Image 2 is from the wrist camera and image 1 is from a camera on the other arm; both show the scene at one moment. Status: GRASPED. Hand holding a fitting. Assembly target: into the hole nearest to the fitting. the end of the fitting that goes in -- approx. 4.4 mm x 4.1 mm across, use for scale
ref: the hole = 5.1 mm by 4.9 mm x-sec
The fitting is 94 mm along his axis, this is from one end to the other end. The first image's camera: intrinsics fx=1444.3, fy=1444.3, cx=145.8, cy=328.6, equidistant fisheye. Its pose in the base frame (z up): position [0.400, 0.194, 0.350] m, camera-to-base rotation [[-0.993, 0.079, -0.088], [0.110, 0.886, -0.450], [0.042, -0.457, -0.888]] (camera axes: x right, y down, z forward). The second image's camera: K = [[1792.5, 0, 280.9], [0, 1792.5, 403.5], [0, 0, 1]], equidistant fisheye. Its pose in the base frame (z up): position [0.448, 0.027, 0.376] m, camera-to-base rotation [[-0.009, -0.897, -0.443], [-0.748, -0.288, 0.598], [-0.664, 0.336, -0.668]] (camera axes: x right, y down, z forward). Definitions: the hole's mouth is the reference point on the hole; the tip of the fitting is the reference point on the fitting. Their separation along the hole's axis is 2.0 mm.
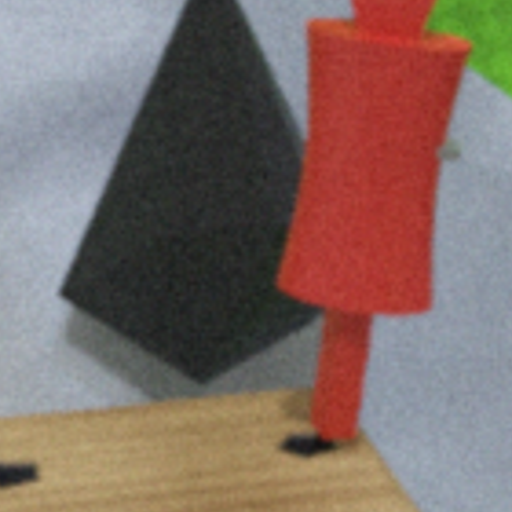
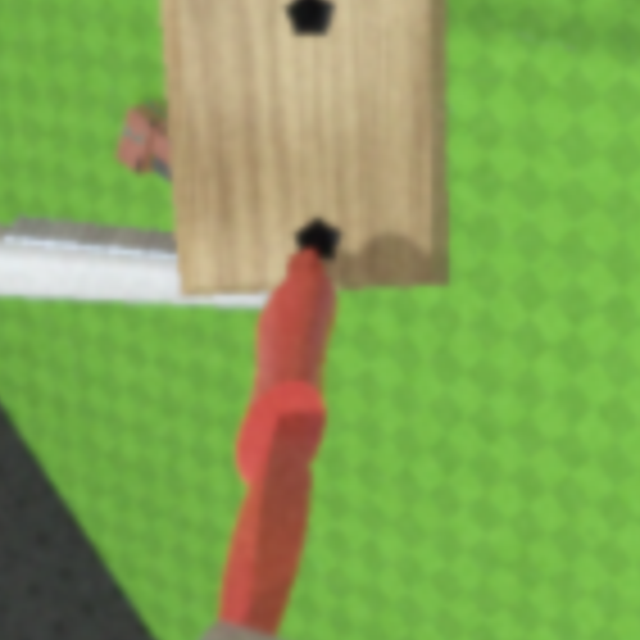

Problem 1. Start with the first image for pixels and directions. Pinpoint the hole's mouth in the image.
(307, 444)

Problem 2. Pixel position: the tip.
(335, 428)

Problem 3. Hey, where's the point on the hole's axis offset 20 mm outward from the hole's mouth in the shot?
(306, 222)

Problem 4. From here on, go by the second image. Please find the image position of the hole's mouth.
(318, 240)

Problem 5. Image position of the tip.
(304, 265)

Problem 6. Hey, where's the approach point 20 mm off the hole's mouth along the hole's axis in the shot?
(326, 312)

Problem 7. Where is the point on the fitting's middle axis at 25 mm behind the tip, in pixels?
(288, 384)

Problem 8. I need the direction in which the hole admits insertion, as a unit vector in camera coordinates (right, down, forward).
[-0.02, -0.44, 0.90]

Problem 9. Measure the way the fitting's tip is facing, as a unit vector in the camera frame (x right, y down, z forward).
[0.08, -0.53, 0.84]

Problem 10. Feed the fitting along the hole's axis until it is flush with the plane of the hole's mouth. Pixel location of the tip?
(304, 258)

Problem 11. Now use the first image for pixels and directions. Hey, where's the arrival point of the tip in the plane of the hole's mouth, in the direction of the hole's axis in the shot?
(335, 449)

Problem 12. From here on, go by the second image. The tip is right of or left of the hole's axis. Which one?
Left

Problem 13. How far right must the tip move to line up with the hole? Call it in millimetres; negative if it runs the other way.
1.8

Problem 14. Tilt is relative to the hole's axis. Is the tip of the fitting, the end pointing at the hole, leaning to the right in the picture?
Yes

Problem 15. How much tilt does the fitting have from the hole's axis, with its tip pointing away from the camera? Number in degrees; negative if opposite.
-5.3

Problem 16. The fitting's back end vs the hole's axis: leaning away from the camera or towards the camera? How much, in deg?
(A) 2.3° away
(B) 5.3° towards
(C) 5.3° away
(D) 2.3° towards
C

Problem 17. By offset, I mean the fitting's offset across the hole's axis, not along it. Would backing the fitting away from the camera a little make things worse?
Yes

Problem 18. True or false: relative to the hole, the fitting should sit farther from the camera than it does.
False

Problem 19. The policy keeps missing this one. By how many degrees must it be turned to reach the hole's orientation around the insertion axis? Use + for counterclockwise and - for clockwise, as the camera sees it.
22.7°

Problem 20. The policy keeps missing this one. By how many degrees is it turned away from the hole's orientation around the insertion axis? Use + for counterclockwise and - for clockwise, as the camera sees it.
-22.7°

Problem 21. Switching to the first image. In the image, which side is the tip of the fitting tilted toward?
Left

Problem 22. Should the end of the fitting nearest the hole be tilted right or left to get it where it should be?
right
